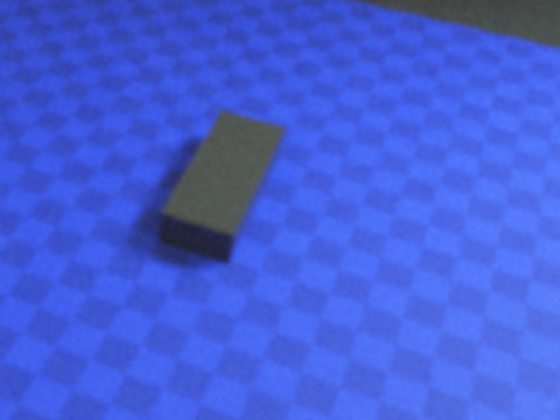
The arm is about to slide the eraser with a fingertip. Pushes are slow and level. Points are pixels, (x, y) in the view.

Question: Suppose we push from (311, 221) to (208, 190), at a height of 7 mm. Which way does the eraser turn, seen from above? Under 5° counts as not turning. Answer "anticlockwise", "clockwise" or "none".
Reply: clockwise

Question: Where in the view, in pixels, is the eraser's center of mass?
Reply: (224, 182)

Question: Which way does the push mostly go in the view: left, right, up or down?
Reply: left
